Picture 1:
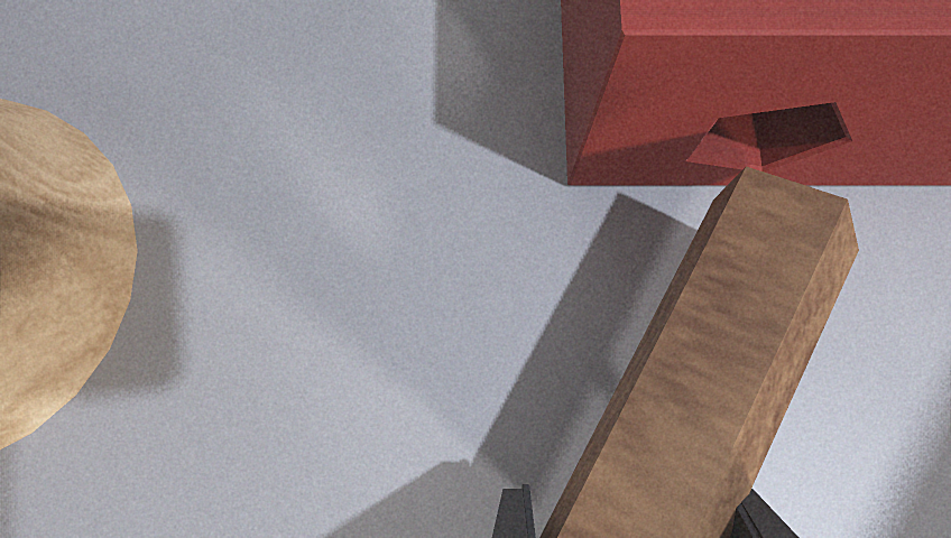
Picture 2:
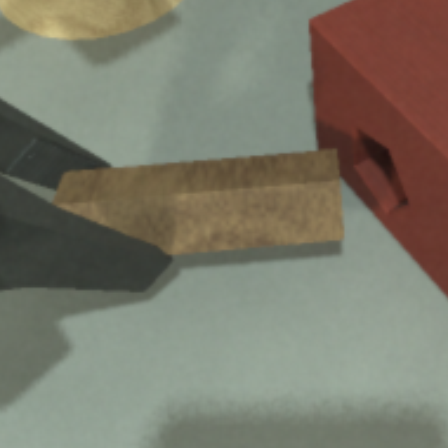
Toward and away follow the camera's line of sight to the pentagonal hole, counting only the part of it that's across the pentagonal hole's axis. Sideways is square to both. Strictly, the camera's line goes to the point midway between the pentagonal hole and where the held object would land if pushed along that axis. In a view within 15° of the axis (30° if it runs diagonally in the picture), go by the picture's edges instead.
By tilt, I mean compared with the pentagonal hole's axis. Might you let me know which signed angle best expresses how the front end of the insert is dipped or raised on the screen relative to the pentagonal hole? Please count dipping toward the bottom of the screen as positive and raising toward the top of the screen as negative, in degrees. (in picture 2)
+24°
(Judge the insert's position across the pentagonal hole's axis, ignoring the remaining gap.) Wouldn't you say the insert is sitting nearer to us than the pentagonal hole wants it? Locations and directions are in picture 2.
Yes
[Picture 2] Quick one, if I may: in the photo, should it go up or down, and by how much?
Up, 1.4 mm
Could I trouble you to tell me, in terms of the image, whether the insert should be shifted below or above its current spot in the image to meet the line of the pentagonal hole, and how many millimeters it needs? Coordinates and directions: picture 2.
Above, 1.4 mm
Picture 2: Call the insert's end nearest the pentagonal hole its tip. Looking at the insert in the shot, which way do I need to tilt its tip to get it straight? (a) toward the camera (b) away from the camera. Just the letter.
b
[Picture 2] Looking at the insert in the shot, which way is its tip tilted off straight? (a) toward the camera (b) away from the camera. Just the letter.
a
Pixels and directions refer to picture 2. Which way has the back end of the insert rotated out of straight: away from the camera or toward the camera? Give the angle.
Away from the camera, 18°
